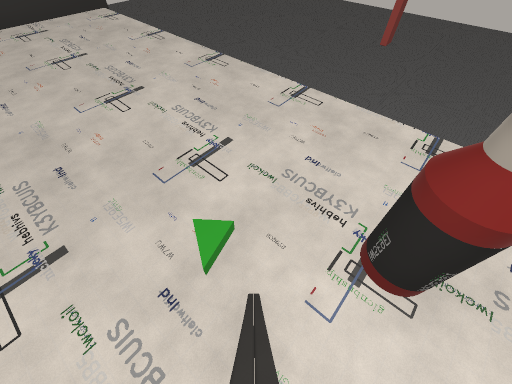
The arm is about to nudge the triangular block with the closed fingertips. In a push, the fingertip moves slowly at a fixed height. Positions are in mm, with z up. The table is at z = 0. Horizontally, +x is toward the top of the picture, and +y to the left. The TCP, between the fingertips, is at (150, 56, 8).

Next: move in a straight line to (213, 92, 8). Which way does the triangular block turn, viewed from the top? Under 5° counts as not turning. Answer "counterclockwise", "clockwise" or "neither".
counterclockwise

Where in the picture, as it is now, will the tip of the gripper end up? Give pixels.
(215, 223)

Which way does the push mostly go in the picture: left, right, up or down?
up
